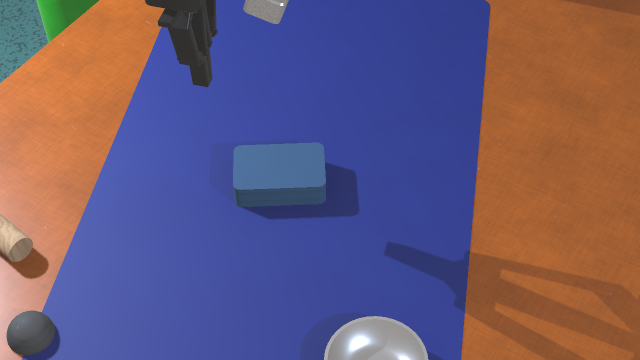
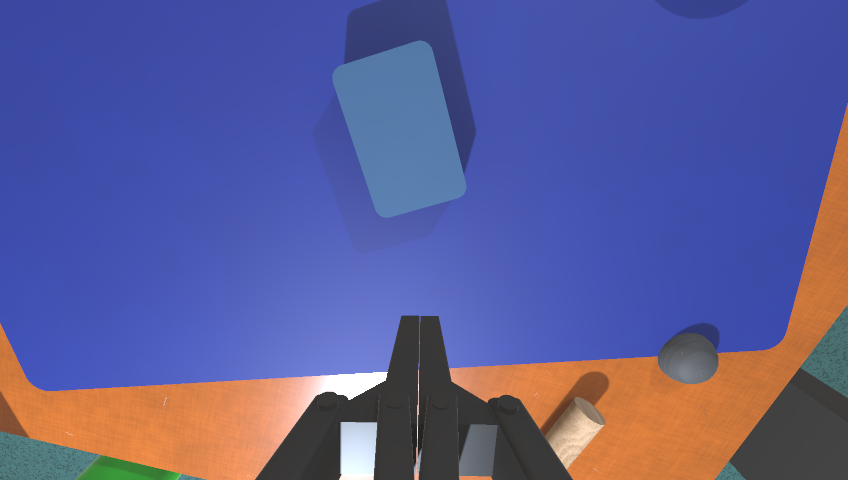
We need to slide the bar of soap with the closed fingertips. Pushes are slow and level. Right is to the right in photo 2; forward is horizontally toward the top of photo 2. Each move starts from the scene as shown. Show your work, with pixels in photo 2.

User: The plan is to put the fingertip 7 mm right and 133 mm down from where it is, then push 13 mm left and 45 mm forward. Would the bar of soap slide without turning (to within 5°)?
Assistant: Center of mass: (403, 135)
Path: (432, 230) to (413, 164)
The line of the push goes through the center of mass.
That leaves almost no lever to turn it.
Answer: Yes.

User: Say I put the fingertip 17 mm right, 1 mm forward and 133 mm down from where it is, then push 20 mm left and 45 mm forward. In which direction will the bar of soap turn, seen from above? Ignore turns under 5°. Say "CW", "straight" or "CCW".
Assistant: Center of mass: (403, 135)
Path: (446, 228) to (417, 164)
The line of the push goes through the center of mass.
That leaves almost no lever to turn it.
Answer: straight
